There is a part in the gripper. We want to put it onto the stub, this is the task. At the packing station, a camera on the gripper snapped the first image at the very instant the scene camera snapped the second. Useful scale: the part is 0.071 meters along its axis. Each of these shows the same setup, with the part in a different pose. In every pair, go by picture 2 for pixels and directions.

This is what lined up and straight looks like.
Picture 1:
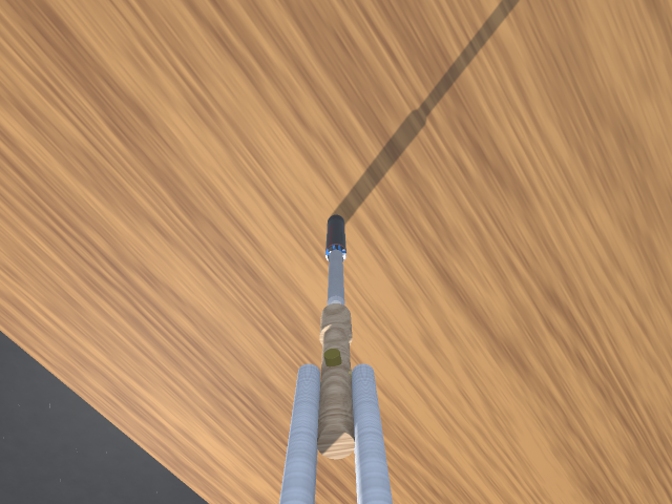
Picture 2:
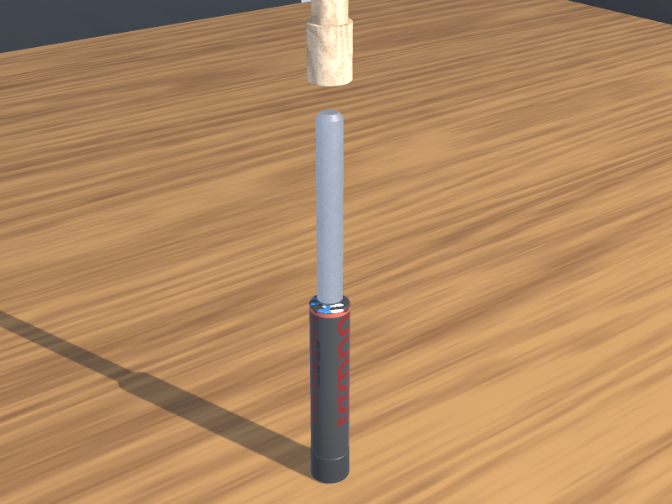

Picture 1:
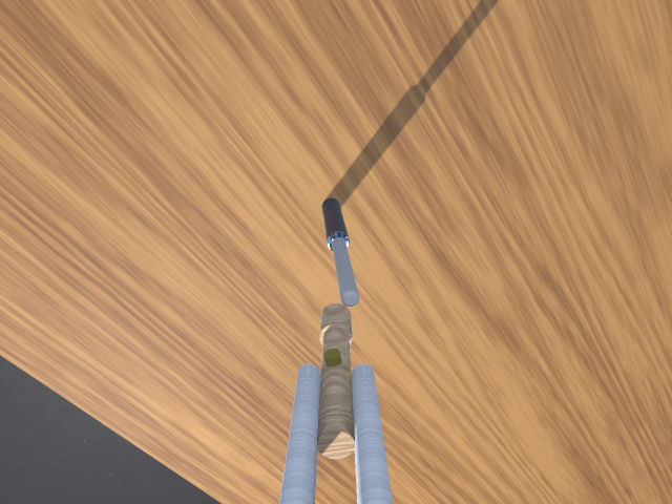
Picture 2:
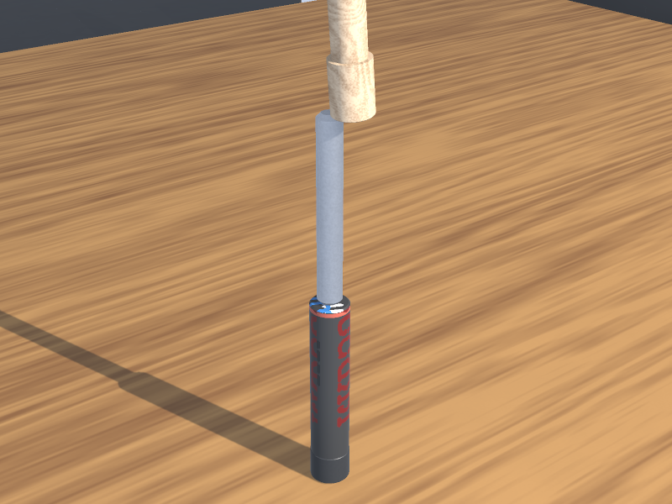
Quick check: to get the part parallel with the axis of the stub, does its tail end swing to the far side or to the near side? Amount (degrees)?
far side, 5 degrees
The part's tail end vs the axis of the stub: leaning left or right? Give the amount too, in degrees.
left, 4 degrees
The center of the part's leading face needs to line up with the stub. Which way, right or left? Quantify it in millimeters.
left, 7.1 mm
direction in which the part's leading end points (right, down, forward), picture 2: [0.06, 0.85, 0.52]
